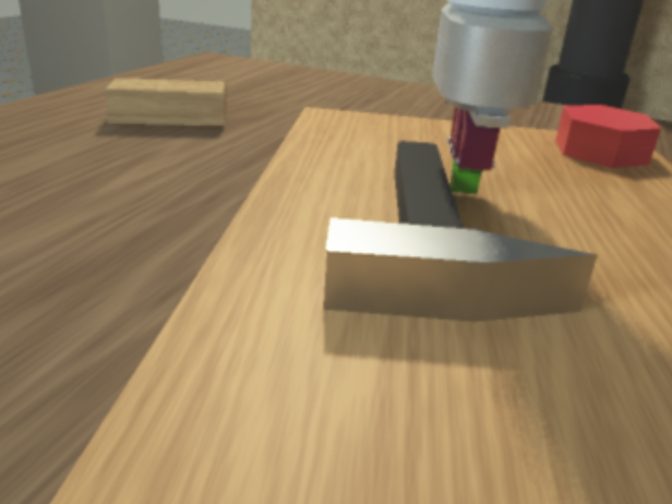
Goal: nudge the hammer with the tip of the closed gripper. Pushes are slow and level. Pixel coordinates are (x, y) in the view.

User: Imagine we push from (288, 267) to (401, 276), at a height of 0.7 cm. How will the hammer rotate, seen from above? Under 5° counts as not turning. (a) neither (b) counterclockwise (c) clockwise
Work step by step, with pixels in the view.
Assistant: In the view, it goes mostly right.
The center of mass is at (430, 264). Projected to the push's height, it's at (428, 278).
The push's line passes through the center of mass.
Pushing right, through the center of mass, slides it with almost no turn.
Answer: a
